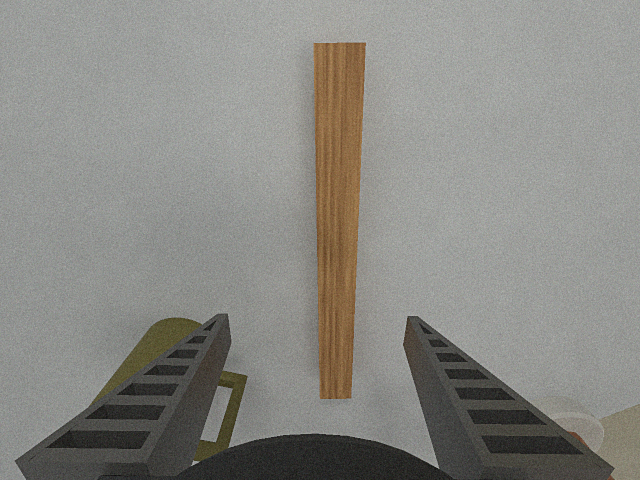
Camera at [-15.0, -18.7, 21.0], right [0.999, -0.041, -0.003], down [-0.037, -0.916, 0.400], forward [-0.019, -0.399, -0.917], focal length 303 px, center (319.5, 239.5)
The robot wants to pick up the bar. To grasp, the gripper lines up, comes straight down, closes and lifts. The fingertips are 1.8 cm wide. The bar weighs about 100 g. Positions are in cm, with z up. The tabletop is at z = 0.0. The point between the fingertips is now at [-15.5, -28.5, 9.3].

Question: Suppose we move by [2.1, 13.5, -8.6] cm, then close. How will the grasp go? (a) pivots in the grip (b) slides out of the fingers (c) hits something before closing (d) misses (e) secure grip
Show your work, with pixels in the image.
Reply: Open fingertips: [270, 33] and [420, 36]
Their height above the table: 0.7 cm
Way in: clear.
The fingers overlap it by 1.7 cm from their tips.
Width at the pads: 2.7 cm
Once gripped, the pads press on it head-on.
Weight: about 100 g
Center of mass: [336, 257], 13.2 cm horizontally from the middle of where it's gripped
The pads can hold that.
Answer: e
